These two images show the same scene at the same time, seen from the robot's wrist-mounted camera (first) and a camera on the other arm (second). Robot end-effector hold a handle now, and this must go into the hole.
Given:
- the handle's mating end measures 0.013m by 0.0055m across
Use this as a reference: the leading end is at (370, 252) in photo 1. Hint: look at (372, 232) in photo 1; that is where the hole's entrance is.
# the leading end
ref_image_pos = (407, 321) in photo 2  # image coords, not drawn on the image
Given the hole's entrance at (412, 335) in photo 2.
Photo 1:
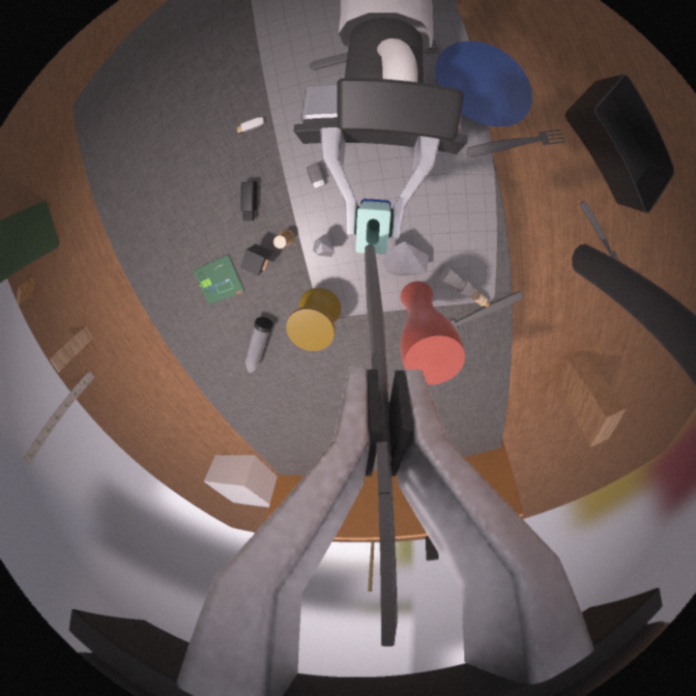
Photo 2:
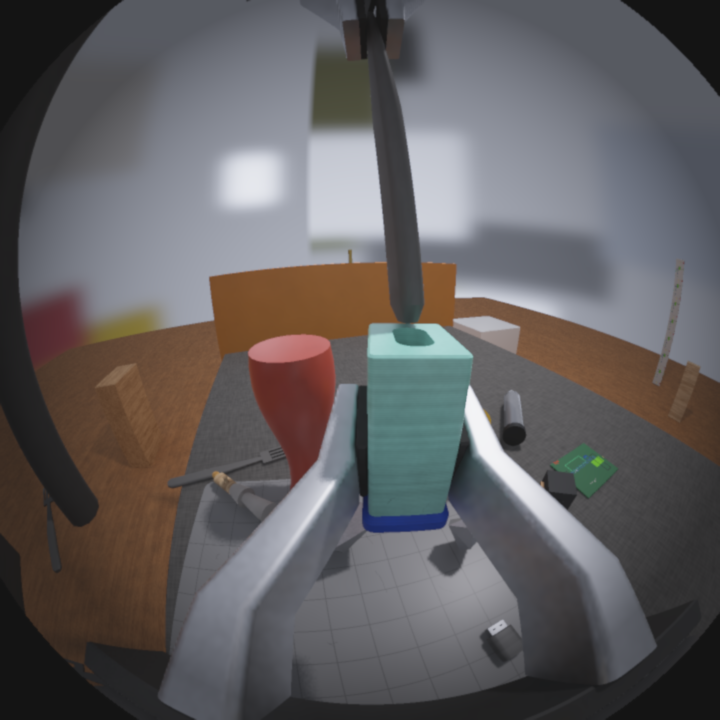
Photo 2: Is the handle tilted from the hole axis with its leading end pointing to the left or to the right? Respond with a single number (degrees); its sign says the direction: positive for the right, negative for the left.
5

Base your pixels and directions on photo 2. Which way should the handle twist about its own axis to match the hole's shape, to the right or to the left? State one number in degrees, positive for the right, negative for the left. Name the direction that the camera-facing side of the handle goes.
-11

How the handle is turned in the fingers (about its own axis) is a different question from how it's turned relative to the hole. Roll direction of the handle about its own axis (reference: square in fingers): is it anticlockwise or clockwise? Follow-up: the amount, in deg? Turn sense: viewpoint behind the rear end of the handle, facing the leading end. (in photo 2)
11° anticlockwise

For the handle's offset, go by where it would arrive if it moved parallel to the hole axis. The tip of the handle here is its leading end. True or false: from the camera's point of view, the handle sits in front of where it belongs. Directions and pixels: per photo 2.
False

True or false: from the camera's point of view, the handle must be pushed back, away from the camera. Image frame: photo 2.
False

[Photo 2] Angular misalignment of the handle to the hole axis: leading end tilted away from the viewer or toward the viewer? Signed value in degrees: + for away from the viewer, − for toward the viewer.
-4

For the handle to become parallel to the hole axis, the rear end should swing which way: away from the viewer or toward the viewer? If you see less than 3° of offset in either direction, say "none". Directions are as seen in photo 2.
Toward

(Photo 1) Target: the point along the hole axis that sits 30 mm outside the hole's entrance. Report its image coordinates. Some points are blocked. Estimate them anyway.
(370, 248)

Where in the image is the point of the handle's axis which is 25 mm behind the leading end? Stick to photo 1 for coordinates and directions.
(372, 274)

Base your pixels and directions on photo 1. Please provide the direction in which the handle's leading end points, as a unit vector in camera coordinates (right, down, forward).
[0.00, -0.68, 0.73]

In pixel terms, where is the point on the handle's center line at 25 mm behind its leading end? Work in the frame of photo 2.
(398, 214)

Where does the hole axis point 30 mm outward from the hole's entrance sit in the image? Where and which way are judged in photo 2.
(413, 177)

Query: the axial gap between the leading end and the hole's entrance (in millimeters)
0.6

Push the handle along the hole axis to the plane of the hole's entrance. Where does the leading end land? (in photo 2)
(407, 323)

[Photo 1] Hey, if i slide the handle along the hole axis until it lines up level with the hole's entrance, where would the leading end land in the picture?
(370, 252)
